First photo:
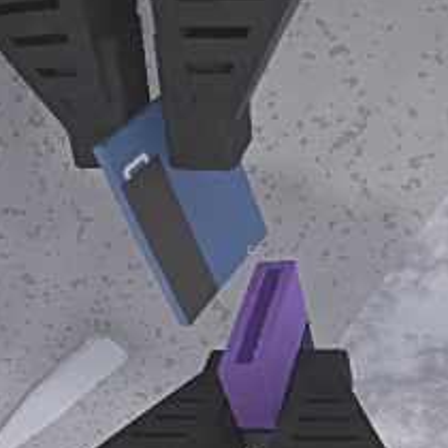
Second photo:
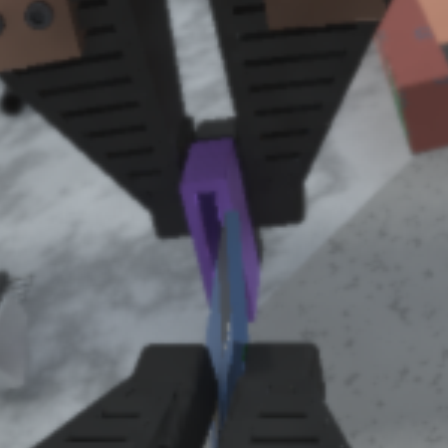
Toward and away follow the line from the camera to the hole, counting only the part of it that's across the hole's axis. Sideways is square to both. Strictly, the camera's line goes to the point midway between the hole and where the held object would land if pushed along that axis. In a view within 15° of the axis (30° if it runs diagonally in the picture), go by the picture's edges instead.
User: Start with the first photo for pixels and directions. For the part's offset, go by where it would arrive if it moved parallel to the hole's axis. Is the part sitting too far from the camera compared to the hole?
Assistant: No

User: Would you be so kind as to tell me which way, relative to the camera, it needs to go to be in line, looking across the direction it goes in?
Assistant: Away from the camera

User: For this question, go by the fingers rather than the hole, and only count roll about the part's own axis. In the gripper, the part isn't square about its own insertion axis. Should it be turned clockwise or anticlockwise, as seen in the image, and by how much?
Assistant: anticlockwise, 19°

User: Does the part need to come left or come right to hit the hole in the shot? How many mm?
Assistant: Right, 3.6 mm

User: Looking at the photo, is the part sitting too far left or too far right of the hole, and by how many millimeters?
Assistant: Too far left, 3.6 mm

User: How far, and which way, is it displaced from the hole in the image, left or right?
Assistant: 3.6 mm left

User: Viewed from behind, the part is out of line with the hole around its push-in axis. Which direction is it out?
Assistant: Clockwise

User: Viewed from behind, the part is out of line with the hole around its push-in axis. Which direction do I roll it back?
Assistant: Counterclockwise

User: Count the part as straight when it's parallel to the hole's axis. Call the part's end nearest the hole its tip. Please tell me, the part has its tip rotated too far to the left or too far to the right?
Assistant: Too far to the right.

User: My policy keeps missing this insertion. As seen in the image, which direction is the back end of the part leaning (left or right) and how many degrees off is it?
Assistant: Left, 7 degrees

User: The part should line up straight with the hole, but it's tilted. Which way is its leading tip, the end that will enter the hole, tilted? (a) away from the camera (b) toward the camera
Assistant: b

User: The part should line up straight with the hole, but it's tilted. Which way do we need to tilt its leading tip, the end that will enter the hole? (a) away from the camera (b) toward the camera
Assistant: a
